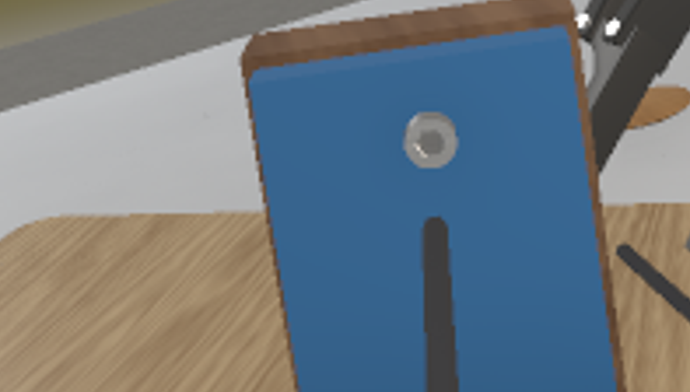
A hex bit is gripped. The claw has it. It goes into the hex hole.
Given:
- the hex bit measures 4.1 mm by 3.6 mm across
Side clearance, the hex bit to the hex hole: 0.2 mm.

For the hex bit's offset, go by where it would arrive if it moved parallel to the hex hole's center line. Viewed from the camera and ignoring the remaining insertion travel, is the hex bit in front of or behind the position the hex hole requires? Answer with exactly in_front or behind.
behind
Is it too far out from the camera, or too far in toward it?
Too far out from the camera, 6.1 mm.
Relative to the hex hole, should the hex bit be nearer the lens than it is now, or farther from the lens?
Nearer
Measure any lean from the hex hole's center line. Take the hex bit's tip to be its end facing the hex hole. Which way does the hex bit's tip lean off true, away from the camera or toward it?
Toward
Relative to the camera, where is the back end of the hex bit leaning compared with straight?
Away from the camera
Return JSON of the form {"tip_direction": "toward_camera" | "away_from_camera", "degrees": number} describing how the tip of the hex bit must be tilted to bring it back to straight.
{"tip_direction": "away_from_camera", "degrees": 5}
